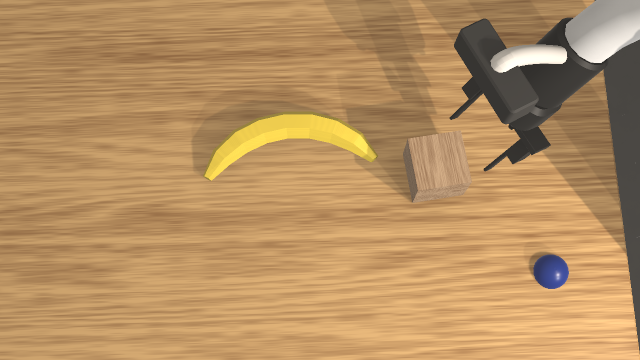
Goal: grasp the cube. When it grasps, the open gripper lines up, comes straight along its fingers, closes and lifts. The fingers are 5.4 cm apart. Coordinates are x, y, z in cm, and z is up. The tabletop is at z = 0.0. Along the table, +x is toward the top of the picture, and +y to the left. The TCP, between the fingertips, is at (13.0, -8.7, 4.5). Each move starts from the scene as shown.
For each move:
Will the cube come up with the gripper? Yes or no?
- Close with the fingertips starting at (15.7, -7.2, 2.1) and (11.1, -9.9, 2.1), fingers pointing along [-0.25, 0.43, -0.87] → No
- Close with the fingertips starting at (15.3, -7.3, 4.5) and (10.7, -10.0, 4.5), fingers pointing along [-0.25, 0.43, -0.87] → No
